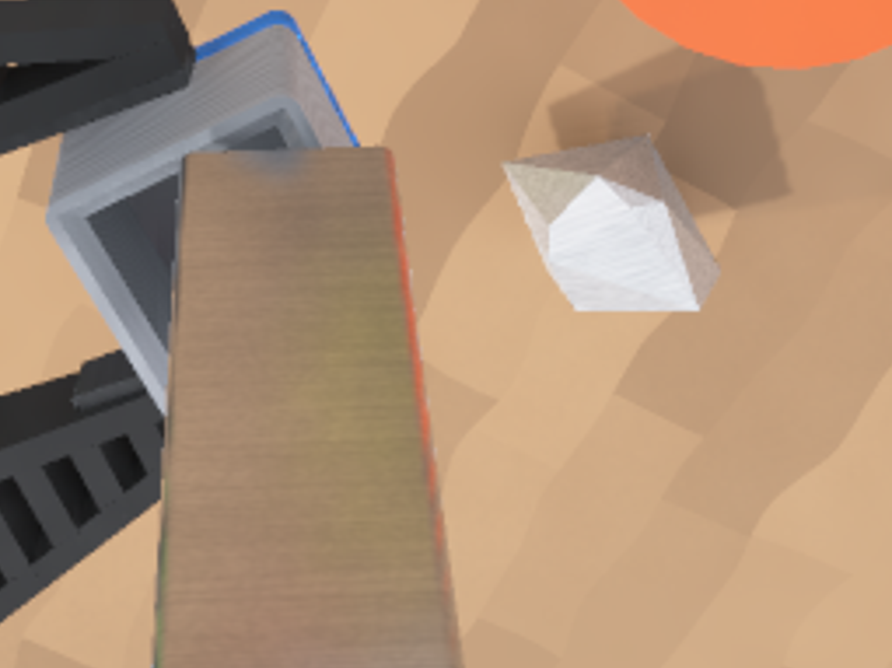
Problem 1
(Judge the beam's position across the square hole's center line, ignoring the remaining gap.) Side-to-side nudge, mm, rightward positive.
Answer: -5.9 mm

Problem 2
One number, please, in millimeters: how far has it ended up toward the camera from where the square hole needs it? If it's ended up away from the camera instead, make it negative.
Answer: +3.2 mm

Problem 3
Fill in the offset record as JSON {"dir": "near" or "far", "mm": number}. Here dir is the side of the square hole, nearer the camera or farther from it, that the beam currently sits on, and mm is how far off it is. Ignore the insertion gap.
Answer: {"dir": "near", "mm": 3.2}

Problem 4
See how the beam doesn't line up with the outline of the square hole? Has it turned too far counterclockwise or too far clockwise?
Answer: clockwise

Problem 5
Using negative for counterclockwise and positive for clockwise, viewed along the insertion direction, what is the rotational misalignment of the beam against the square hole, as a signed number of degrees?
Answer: +25°

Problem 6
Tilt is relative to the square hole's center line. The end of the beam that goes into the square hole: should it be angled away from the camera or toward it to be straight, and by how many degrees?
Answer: Away from the camera, 4°

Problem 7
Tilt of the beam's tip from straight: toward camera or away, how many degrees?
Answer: Toward, 4°
